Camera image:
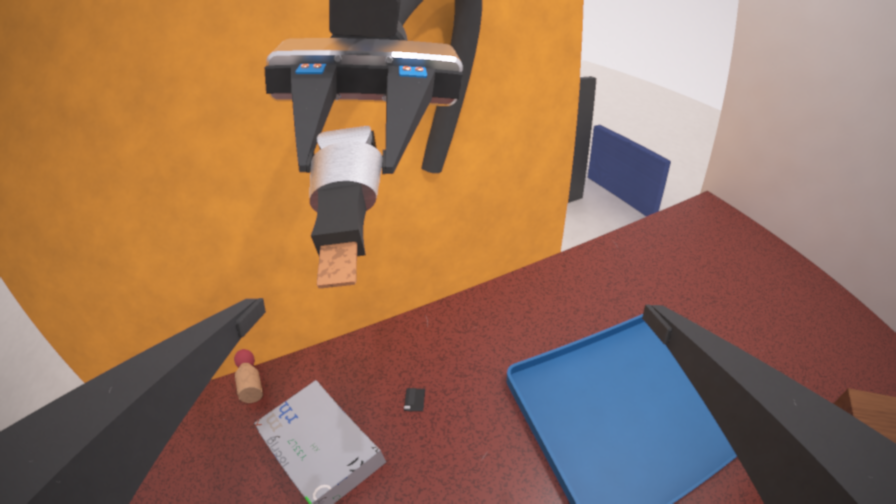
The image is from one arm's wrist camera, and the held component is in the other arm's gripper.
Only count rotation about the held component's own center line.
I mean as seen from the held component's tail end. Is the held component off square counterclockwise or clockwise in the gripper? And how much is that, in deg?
clockwise, 10 degrees
